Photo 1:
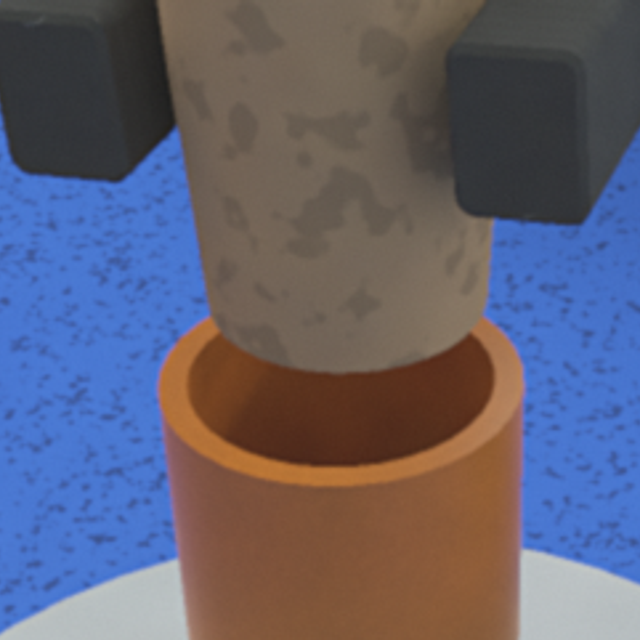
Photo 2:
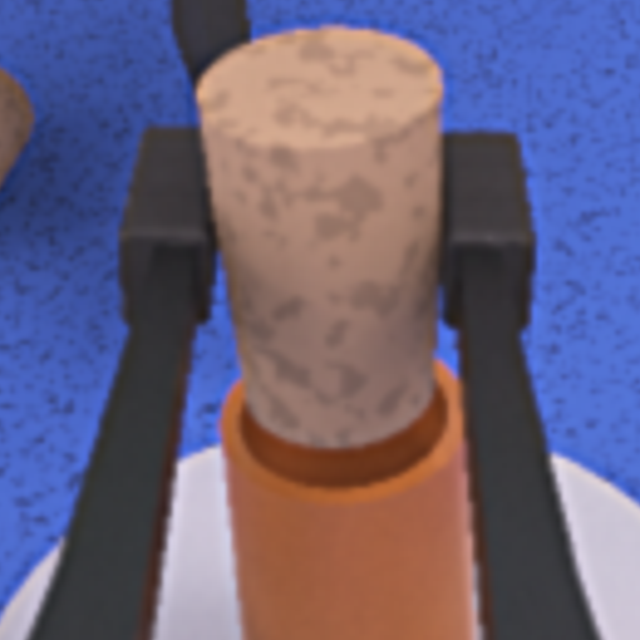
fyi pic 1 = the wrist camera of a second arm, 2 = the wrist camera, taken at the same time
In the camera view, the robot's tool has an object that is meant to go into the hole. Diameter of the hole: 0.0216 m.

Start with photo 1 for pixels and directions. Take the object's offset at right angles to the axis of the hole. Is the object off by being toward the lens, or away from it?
Away from the lens, 2 mm.

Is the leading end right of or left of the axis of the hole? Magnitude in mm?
1 mm right

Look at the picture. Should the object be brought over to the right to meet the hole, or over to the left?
left
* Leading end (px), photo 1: (348, 294)
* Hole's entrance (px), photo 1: (341, 376)
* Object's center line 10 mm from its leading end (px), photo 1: (342, 163)
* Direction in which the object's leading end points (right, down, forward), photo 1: [-0.01, 0.76, 0.66]
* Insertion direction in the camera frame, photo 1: [-0.01, 0.76, 0.65]
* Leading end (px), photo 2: (340, 380)
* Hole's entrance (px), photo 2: (344, 413)
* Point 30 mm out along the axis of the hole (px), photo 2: (327, 163)
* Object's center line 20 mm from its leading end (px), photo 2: (328, 212)
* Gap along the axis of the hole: 6 mm
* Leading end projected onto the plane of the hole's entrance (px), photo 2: (343, 425)
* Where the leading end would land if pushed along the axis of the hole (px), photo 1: (351, 363)
